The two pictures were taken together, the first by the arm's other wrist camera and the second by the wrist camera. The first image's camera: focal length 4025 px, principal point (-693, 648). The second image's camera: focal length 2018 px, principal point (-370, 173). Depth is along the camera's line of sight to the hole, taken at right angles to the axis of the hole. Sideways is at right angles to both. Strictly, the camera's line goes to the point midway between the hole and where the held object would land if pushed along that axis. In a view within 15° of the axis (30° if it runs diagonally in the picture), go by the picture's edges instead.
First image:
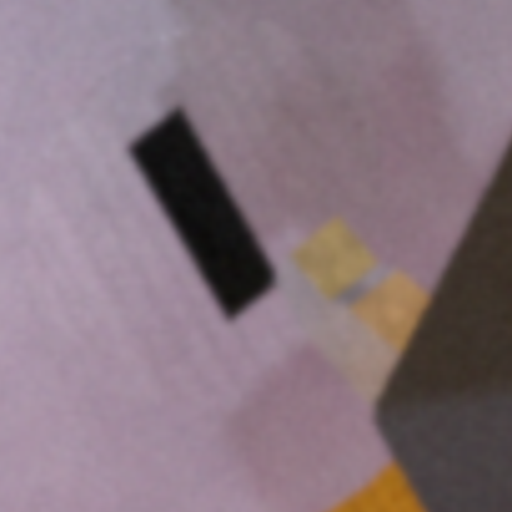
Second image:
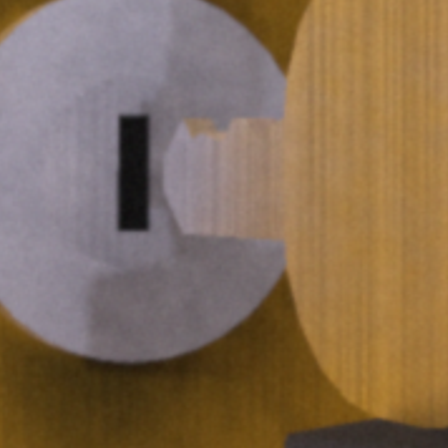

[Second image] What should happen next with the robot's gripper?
It's lined up and straight, so guide it straight in.
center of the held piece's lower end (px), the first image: (313, 287)
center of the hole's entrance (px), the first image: (204, 215)
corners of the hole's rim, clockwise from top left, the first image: (124, 147), (179, 103), (281, 281), (227, 323)
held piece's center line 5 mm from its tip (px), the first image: (390, 338)
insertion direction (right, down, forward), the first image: [-0.29, -0.41, 0.86]
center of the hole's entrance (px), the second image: (133, 173)
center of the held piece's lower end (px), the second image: (177, 173)
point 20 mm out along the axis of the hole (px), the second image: (261, 173)
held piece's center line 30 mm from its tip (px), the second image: (411, 173)
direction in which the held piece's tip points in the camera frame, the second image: [-0.16, 0.00, 0.99]
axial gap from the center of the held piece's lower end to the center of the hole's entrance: 7.6 mm
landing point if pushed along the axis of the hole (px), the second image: (133, 173)
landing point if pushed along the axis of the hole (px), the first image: (205, 215)
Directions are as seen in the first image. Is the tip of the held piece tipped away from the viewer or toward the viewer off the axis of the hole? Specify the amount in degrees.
0°
